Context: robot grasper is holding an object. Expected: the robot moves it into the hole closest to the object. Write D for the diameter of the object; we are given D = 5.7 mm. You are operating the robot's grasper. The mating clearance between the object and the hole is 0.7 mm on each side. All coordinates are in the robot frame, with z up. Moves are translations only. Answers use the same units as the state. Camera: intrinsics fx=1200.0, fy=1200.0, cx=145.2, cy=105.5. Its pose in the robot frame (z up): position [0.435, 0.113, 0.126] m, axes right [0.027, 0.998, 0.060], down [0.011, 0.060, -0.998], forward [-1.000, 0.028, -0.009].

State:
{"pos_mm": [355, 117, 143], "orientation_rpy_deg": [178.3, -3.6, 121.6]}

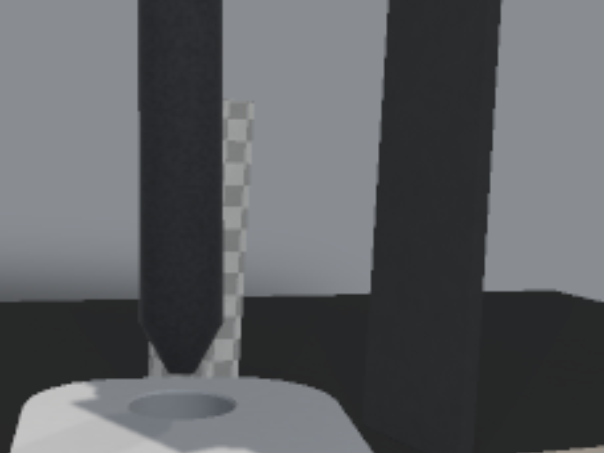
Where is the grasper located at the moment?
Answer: [355, 117, 143]
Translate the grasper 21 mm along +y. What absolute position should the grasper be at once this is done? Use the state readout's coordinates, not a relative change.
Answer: [355, 138, 143]
